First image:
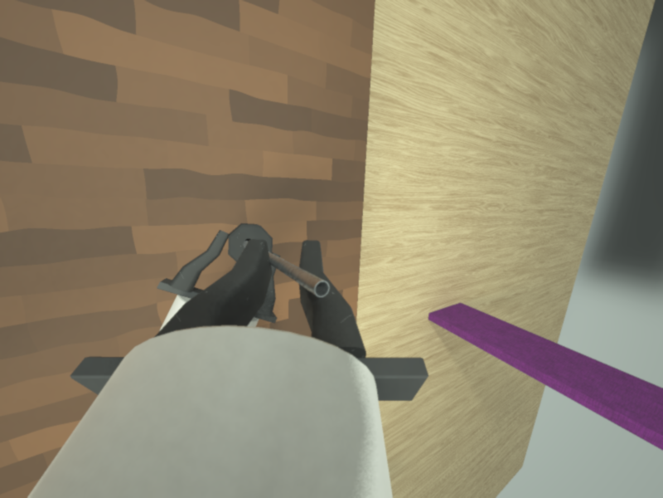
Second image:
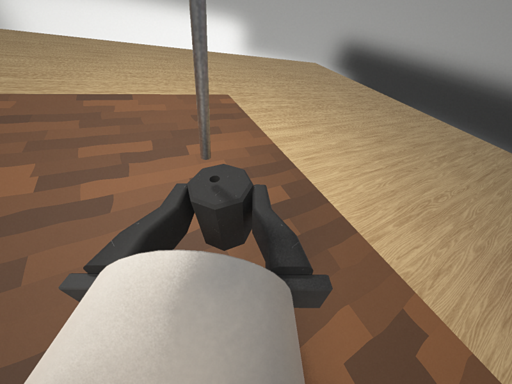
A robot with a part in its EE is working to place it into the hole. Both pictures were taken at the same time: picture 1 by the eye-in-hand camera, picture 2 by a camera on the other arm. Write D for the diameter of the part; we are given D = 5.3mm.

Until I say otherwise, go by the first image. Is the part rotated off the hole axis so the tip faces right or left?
Left
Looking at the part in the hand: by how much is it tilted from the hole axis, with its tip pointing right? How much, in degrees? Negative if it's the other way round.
-7.6
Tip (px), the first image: [246, 244]
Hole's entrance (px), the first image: [248, 242]
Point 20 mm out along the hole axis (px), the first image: [249, 244]
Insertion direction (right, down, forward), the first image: [-0.38, -0.13, 0.92]
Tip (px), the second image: [205, 157]
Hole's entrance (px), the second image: [214, 178]
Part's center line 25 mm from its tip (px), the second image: [203, 108]
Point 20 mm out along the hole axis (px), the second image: [209, 150]
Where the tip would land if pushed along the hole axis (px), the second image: [210, 180]
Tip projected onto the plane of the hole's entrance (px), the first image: [245, 242]
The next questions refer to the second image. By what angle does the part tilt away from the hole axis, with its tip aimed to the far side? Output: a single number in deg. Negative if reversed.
-1.2
